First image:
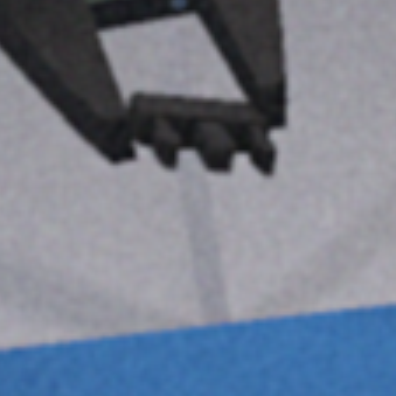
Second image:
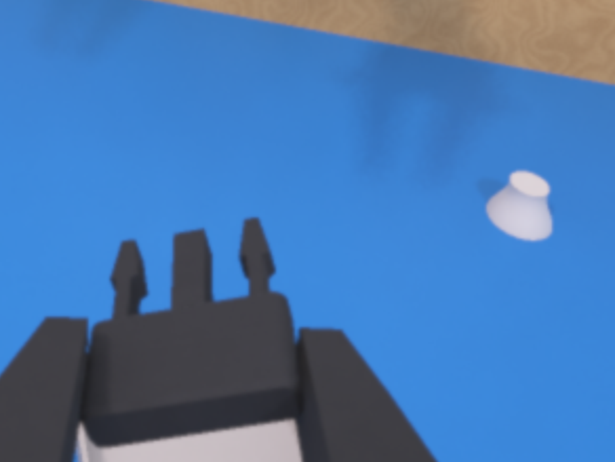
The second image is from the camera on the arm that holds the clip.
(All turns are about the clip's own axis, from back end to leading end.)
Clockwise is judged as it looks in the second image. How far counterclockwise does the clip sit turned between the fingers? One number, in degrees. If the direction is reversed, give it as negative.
+17
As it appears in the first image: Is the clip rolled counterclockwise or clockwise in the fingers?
Clockwise
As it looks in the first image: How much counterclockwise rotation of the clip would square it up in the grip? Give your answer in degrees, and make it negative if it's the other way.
+17
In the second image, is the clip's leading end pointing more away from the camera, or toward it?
Away
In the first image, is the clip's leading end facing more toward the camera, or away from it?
Toward
